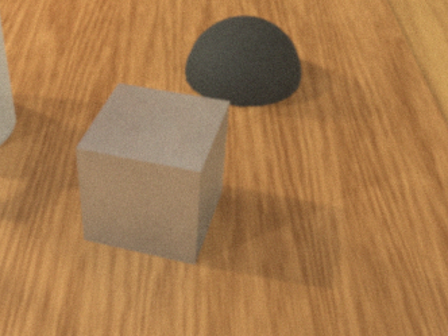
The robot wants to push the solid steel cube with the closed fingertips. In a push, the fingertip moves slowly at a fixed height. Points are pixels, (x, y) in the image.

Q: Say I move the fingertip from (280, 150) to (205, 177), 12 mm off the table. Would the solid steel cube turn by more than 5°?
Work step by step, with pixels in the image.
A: In the image, it goes mostly left.
The center of mass is at (155, 171). Projected to the push's height, it's at (155, 194).
The push's line passes through the center of mass.
Pushing left, through the center of mass, slides it with almost no turn.
Answer: No
